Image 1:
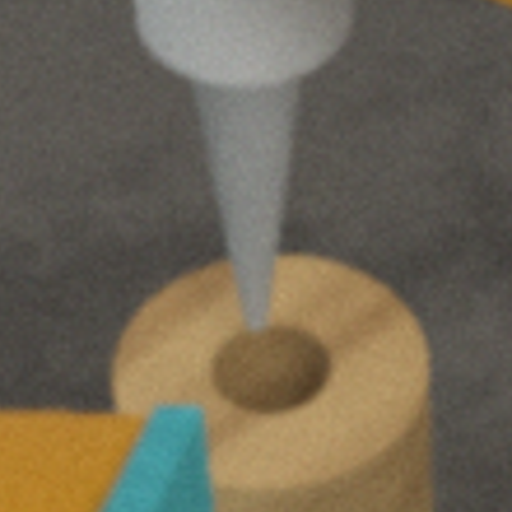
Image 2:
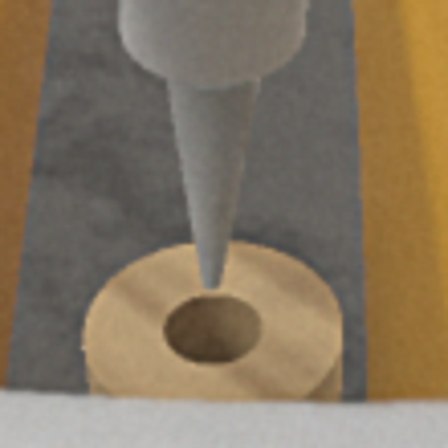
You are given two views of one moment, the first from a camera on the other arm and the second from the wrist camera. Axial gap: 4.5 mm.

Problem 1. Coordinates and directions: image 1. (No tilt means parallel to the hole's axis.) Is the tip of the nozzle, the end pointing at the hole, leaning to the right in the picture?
No
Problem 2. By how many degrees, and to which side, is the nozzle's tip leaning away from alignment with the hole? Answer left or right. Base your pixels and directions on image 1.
2 degrees, left
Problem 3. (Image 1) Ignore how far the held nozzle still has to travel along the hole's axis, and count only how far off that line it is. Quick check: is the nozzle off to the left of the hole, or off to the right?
It's off to the left.
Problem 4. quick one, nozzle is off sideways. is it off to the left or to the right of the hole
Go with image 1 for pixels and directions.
to the left
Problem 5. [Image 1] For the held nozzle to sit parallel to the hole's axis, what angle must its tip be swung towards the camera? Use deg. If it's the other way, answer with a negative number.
-2
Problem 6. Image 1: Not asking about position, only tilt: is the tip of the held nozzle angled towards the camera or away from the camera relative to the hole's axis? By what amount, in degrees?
Towards, 2 degrees
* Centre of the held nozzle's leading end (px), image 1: (255, 321)
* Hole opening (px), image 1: (271, 368)
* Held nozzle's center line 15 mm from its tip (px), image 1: (249, 147)
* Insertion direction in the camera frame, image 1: [-0.06, 0.68, 0.74]
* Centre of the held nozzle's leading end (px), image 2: (211, 283)
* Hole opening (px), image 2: (213, 329)
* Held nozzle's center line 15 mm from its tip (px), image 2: (212, 142)
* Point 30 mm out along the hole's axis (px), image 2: (198, 28)
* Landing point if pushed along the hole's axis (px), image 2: (213, 322)
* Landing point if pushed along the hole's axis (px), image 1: (259, 368)
